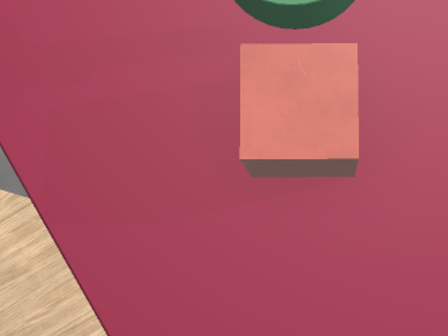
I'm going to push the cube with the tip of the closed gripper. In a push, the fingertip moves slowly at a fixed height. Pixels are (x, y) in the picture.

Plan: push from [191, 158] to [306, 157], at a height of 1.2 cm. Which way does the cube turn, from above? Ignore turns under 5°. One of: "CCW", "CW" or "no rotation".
CCW
